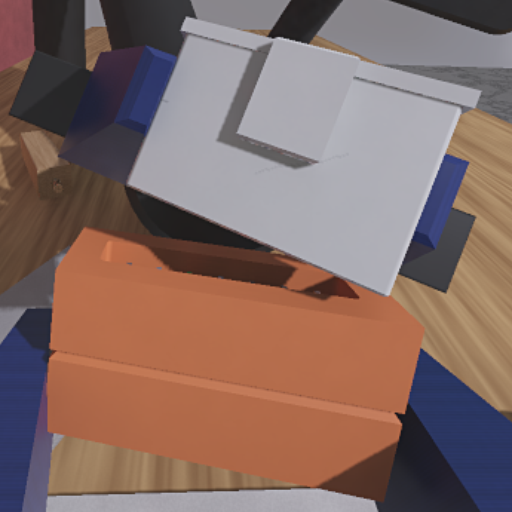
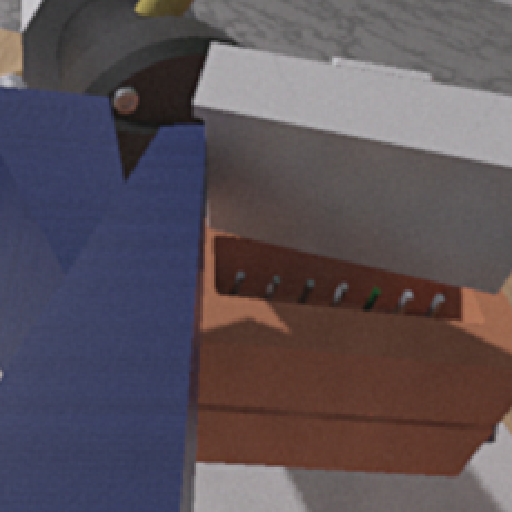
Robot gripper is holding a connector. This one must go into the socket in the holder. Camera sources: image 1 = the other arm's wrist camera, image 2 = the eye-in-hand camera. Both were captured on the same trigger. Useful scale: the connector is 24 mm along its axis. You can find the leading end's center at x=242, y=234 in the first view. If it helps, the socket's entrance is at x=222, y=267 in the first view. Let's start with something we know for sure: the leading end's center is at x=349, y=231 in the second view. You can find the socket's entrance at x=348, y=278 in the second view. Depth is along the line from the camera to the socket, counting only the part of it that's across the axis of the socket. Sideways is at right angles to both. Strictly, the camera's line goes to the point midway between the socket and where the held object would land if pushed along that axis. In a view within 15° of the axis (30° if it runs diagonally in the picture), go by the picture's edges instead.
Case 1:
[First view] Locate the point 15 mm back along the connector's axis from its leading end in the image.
x=285, y=126
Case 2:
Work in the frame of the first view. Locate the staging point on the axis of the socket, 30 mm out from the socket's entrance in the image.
x=255, y=39
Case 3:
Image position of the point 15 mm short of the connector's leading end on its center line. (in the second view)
x=367, y=160
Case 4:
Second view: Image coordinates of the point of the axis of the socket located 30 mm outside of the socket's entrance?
x=452, y=82
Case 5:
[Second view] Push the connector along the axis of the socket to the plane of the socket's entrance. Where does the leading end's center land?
x=333, y=263
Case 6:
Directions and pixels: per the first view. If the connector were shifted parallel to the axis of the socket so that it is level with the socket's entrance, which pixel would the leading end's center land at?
x=235, y=274
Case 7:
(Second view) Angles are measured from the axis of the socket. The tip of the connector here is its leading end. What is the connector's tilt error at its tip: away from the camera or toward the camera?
The tip is off by 19° away from the camera.
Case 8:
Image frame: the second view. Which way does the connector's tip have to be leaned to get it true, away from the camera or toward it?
Toward
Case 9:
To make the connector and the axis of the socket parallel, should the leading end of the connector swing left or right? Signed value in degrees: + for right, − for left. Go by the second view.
-5
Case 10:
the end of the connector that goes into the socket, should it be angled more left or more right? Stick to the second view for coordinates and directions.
left
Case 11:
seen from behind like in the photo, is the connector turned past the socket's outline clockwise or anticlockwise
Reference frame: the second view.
clockwise
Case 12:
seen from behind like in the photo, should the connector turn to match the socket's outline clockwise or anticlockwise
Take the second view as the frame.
anticlockwise
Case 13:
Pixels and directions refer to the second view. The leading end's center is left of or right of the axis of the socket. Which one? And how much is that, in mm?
2 mm left
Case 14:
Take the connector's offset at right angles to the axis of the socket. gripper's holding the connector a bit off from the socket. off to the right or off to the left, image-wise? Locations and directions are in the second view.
to the left
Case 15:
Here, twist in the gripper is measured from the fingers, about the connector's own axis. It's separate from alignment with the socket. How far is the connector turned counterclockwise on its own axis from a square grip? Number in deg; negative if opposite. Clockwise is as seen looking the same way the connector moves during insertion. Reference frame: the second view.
-12
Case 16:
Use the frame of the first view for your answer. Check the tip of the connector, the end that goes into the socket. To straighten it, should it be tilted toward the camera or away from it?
Away from it
